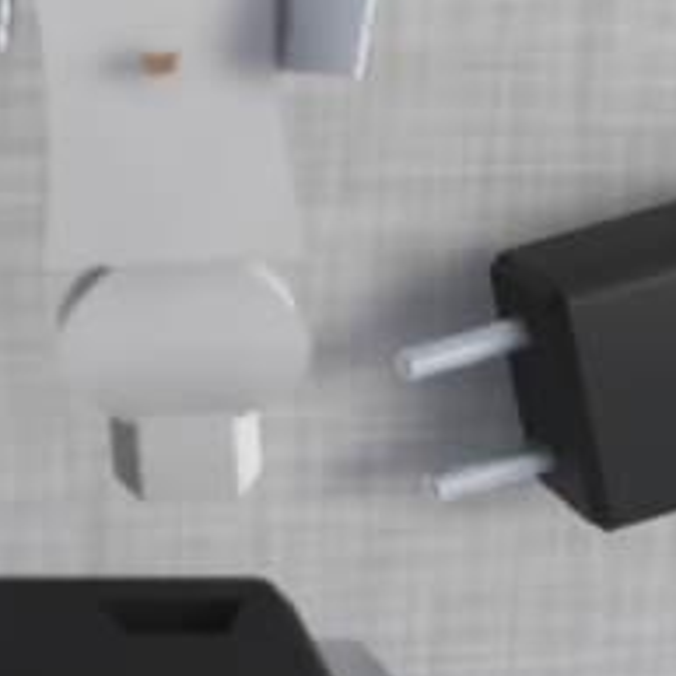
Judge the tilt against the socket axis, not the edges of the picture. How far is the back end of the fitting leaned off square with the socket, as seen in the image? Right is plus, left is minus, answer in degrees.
-5°
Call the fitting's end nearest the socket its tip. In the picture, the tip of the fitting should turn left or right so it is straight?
left
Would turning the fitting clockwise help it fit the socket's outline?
No.
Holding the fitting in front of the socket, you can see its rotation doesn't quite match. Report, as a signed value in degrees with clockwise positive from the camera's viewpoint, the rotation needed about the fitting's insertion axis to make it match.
-6 degrees
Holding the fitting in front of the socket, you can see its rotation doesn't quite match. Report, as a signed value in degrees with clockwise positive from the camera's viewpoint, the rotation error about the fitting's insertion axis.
+6 degrees
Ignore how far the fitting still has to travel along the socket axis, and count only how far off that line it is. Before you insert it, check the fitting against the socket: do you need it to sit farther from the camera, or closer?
Closer
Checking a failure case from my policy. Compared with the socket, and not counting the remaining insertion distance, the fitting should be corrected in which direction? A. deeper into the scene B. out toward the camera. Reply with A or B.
B
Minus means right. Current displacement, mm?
-1 mm
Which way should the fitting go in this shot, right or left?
It should go left.
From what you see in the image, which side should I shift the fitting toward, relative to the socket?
The left
